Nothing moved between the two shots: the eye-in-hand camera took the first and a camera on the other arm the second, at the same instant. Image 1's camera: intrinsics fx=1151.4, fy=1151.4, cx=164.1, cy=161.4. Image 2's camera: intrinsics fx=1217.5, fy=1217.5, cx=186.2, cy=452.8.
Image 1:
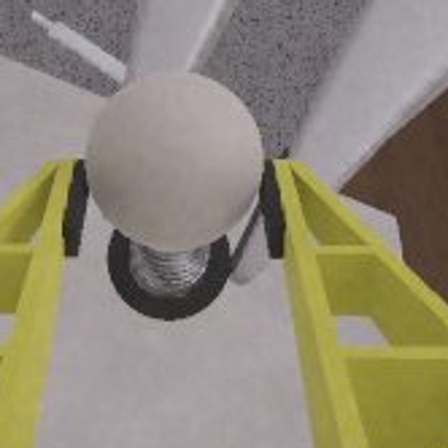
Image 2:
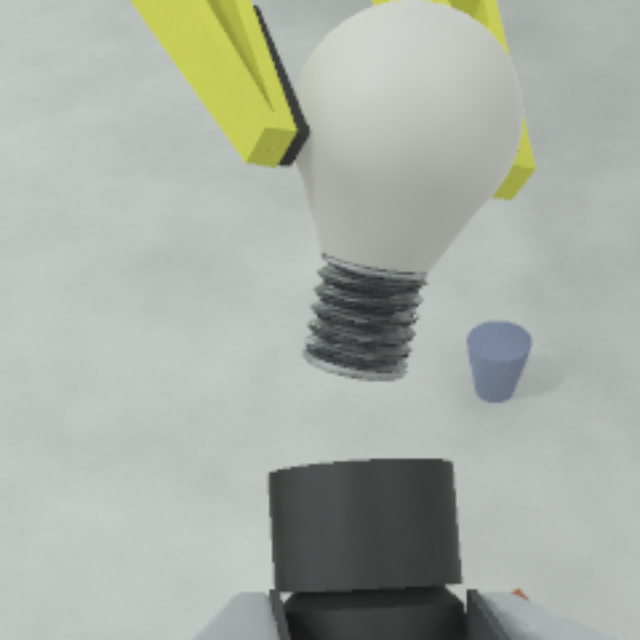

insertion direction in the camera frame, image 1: [-0.01, 0.09, 1.00]
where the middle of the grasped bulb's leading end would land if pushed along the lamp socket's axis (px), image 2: (360, 469)
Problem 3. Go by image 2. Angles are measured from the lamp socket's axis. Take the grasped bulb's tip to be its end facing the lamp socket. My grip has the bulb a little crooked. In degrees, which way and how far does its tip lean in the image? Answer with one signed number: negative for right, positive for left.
15°
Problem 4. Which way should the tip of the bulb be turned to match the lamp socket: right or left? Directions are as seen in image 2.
Right
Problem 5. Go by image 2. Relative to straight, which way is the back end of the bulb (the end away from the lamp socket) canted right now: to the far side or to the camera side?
Camera side
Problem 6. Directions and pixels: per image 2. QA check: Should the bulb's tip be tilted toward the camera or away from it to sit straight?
The tip should be tilted 25° toward the camera.
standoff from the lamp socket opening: 11.4 mm
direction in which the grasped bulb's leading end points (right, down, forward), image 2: [-0.15, 0.93, 0.33]
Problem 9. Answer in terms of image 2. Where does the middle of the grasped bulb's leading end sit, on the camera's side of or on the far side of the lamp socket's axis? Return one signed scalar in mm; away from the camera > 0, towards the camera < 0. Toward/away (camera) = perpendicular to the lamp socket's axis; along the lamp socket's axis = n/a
-0.1
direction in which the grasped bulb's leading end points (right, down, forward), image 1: [-0.02, 0.55, 0.83]
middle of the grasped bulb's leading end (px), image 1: (169, 257)
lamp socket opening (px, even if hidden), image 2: (359, 469)
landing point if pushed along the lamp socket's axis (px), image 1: (168, 257)
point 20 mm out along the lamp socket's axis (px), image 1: (170, 257)
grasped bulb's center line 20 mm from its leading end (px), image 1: (172, 186)
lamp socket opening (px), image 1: (168, 258)
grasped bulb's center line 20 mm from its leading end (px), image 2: (391, 183)
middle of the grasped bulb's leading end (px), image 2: (353, 365)
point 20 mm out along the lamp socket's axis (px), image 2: (347, 290)
